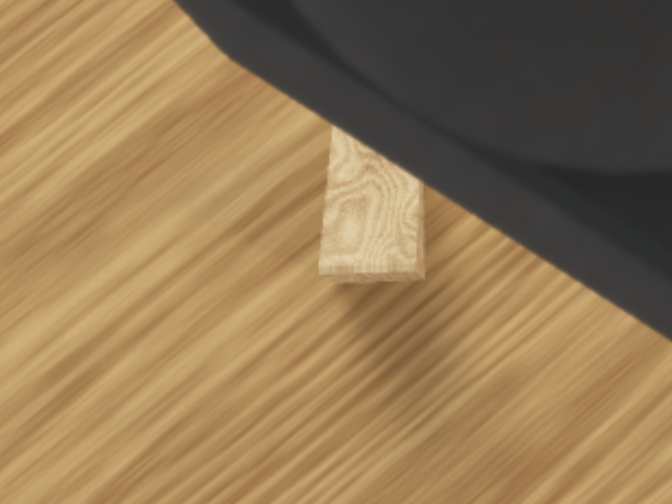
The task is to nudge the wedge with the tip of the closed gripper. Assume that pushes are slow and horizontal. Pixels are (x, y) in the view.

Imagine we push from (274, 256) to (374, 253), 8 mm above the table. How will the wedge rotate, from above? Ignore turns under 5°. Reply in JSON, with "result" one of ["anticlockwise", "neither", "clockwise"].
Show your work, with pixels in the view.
In the view, it goes mostly right.
The center of mass is at (375, 220).
The push's line passes below the center of mass.
Pushing right, below the center of mass, turns it counterclockwise.
Answer: {"result": "anticlockwise"}
